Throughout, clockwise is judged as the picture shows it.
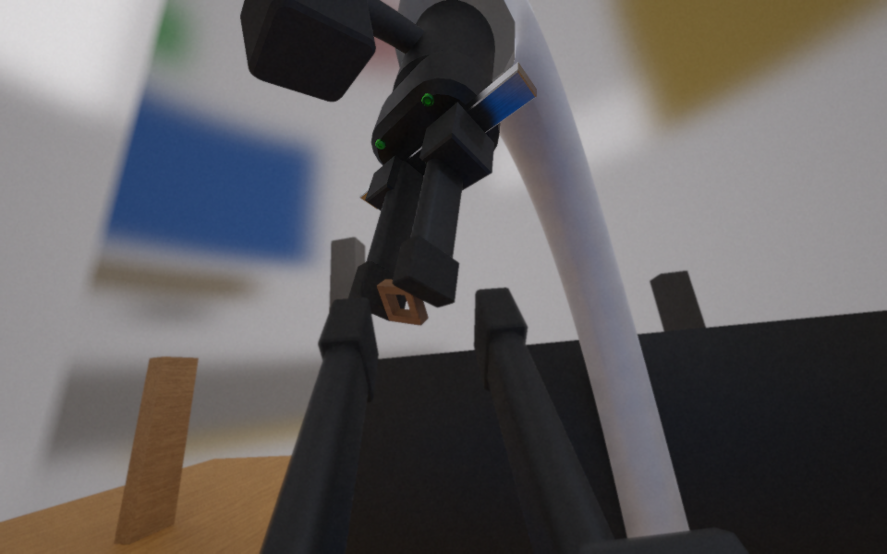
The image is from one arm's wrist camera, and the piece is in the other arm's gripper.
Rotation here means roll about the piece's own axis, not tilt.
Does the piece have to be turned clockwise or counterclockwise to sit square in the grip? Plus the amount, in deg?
Counterclockwise, 19 degrees
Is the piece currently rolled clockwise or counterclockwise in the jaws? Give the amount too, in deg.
Clockwise, 19 degrees
